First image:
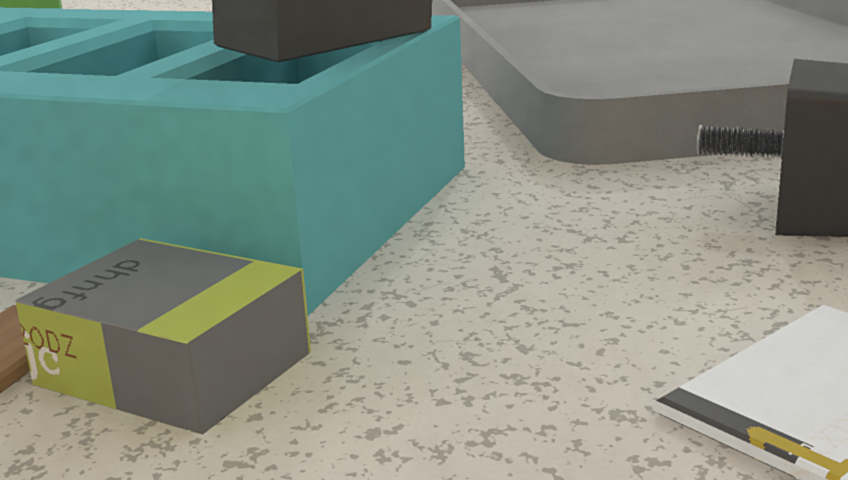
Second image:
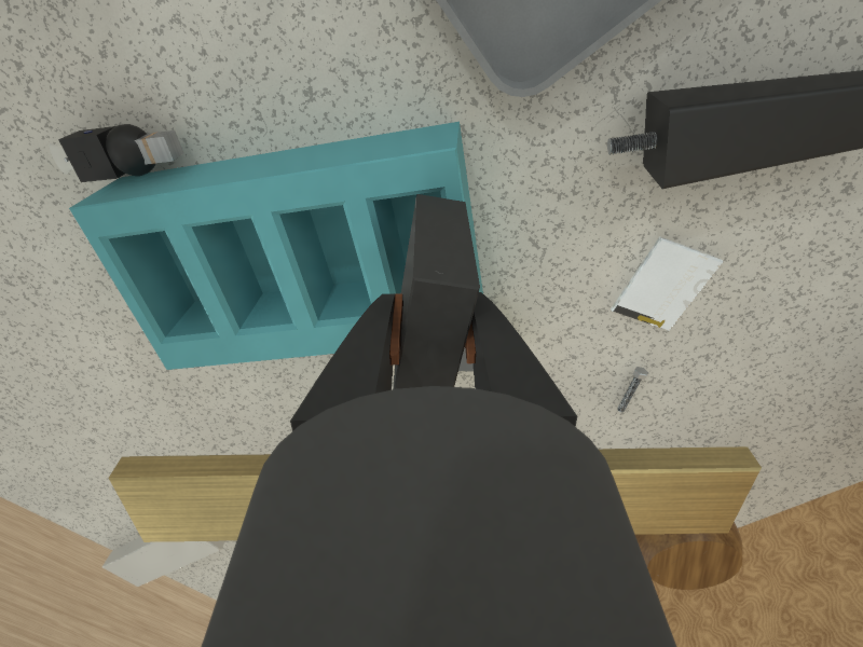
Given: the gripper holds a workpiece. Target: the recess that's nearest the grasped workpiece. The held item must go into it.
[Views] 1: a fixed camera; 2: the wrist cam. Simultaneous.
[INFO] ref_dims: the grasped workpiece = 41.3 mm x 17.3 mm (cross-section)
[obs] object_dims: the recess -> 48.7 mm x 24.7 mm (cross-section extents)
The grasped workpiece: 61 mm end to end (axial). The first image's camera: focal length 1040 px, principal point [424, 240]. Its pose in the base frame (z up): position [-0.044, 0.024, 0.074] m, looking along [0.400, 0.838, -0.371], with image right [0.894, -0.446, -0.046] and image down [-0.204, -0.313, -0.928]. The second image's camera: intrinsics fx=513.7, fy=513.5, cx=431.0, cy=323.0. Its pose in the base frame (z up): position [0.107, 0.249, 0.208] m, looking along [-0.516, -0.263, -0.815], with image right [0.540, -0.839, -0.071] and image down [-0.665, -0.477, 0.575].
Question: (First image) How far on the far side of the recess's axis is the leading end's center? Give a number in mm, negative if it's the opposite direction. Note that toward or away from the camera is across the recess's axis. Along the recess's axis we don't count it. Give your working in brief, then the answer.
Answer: The first image: leading end at [327, 38], recess at [293, 49]
The second image: leading end at [431, 250], recess at [418, 258]
Let g be the gap along the axis, d the offset away from the first image's camera, and s the offset to the right in the first image
s ≈ 6.7 mm
In the first image it looks 1.5 mm out along the axis: 0.98 g + 0.19 d = 1.5
In the second image it looks 4.0 mm across the axis (right is positive): -0.74 d + 0.67 s = 4.0
Solving: g = 1.4 mm, d = 0.7 mm
=> 0.7

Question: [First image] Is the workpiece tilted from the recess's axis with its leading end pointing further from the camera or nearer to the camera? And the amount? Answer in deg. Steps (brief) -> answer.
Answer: If it were straight, the workpiece would be seen about 79° from end-on
It's seen about 78° from end-on
Its tail end leans 79 - 78 = 1° nearer to the camera, so its leading end points further from the camera
=> Further, 1°

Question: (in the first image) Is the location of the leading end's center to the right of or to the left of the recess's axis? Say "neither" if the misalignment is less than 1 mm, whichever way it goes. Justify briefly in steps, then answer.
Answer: Leading end at [327, 38], recess at [293, 49]
Gap along the axis ≈ 1.4 mm
Pushed straight in, it lands at [328, 46]
Its miss has a component of 35.0 px to the right
Scale that way ≈ 5.23 px/mm
Offset = 35.0 / 5.23 = 6.7 mm
=> Right

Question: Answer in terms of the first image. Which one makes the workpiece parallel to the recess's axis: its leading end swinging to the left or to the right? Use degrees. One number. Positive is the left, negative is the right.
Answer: -4

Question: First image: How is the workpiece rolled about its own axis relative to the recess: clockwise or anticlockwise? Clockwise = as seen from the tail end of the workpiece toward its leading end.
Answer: Clockwise

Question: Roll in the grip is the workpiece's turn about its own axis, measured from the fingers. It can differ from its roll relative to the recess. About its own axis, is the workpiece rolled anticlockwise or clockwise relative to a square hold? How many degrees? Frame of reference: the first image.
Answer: Clockwise, 11°
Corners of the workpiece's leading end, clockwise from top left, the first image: [218, 47], [368, 18], [427, 31], [278, 62]
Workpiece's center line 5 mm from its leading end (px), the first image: [327, 12]
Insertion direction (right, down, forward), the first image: [0.05, 0.93, 0.37]
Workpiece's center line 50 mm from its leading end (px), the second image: [432, 325]
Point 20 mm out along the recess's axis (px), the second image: [413, 285]
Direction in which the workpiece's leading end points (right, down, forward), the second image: [-0.01, -0.56, 0.83]
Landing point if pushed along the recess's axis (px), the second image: [431, 248]

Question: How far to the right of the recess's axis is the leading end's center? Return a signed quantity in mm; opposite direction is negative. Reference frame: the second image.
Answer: 4.2

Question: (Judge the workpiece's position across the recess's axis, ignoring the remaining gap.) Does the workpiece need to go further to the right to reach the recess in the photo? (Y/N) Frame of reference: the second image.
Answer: N
